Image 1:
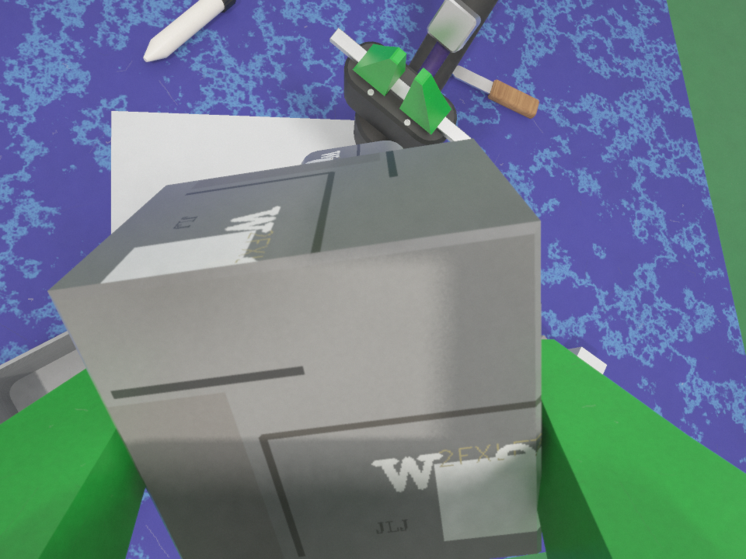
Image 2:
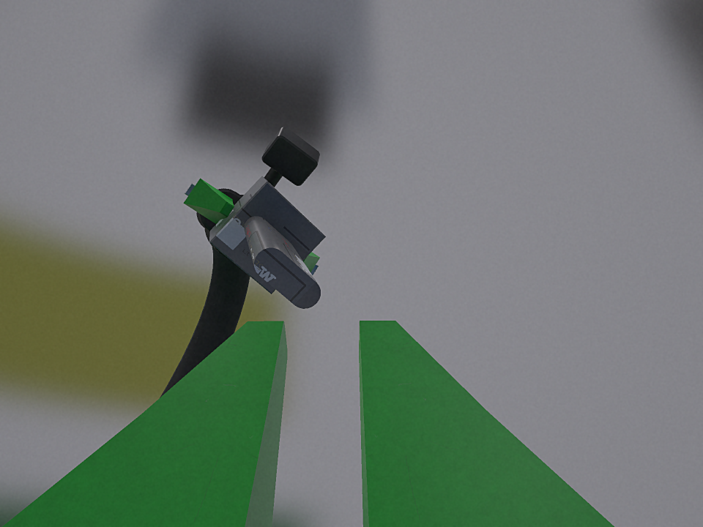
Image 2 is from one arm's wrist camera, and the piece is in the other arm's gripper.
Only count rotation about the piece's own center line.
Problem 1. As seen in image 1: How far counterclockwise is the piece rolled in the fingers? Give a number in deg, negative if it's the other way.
9
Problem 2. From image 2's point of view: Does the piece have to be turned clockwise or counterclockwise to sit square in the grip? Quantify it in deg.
9 degrees counterclockwise
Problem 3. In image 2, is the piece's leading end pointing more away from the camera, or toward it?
Toward
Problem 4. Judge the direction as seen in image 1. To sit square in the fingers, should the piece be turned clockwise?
Yes
